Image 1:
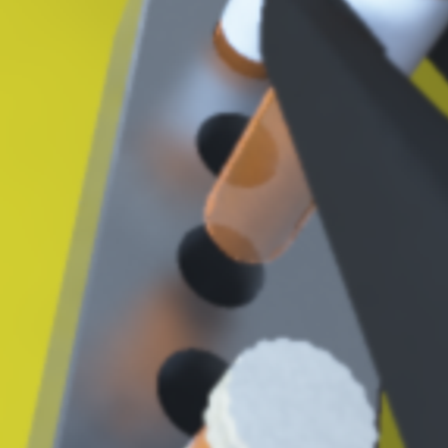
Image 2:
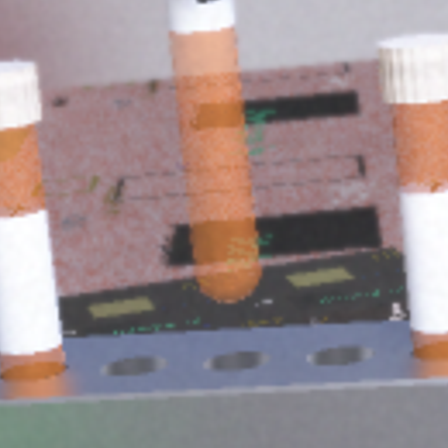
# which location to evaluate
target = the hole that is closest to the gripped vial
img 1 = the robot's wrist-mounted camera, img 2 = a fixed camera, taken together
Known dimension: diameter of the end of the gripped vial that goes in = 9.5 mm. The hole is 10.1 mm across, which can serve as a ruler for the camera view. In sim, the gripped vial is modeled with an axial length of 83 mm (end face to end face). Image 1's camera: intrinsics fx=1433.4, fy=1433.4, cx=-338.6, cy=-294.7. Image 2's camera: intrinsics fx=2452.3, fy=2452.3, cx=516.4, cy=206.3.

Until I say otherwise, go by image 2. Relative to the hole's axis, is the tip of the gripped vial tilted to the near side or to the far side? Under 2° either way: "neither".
neither
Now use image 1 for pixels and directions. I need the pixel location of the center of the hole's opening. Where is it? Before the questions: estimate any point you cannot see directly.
(220, 265)
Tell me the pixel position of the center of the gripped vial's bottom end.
(239, 235)
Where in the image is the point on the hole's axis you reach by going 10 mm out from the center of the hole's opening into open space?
(241, 232)
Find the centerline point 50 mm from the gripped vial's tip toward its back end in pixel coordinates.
(377, 18)
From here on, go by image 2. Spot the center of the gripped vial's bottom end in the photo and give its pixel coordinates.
(230, 301)
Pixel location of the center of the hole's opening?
(237, 361)
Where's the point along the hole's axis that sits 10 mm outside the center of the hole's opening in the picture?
(230, 296)
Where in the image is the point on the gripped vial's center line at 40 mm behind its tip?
(202, 33)
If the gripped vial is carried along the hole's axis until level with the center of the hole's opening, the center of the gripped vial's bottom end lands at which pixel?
(237, 361)
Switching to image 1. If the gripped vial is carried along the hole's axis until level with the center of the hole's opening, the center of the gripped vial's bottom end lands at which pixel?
(220, 265)
